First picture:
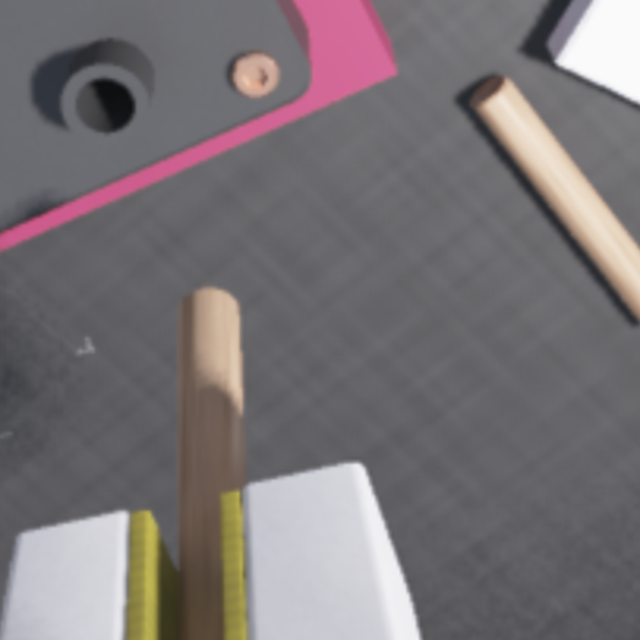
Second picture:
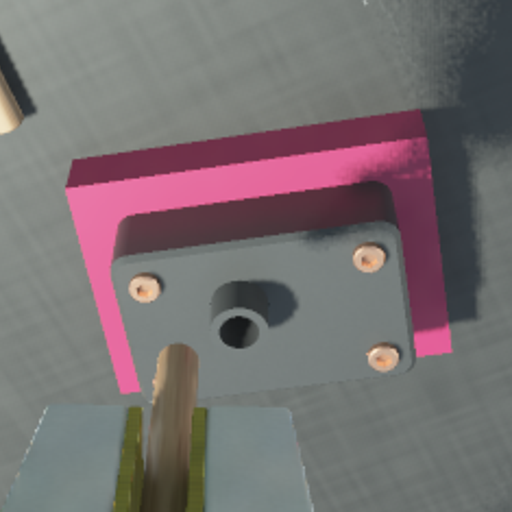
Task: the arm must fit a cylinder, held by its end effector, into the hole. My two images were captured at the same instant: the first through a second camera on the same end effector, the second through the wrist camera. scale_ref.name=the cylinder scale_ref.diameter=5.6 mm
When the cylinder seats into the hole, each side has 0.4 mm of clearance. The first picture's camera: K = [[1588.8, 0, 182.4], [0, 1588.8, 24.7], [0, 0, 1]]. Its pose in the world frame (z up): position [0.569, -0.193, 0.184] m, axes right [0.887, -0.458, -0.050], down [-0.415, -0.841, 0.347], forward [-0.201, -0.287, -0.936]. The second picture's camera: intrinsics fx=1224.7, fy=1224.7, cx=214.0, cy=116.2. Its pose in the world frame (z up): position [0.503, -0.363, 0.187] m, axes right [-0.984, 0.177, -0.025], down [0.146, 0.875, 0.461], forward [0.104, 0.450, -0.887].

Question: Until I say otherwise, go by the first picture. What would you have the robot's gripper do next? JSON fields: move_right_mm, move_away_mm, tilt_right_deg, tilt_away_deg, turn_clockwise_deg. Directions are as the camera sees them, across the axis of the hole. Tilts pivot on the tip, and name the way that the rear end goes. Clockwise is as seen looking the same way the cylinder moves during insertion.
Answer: {"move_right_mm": -13.1, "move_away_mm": -8.5, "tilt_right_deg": -4, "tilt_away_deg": -11, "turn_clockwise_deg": 0}
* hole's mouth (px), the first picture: (105, 105)
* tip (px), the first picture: (208, 308)
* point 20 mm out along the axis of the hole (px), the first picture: (85, 190)
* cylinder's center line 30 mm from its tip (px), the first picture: (213, 572)
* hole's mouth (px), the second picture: (239, 332)
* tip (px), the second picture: (178, 360)
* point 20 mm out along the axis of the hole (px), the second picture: (238, 418)
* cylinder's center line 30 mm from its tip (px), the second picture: (167, 483)
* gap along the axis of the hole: 24 mm
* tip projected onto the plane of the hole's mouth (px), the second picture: (186, 262)
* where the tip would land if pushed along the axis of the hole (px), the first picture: (216, 195)
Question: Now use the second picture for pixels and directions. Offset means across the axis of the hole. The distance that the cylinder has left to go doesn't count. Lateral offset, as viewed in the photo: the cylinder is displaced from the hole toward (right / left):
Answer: Left
